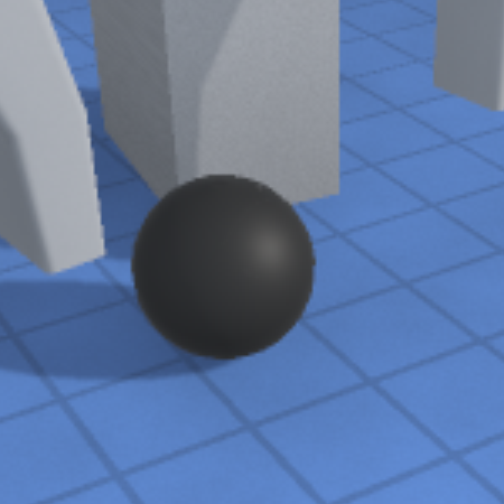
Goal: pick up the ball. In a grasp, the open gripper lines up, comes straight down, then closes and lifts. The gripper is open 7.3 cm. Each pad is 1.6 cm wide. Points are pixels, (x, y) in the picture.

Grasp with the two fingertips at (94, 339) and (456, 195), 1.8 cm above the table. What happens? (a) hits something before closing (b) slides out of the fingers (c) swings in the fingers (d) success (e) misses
d
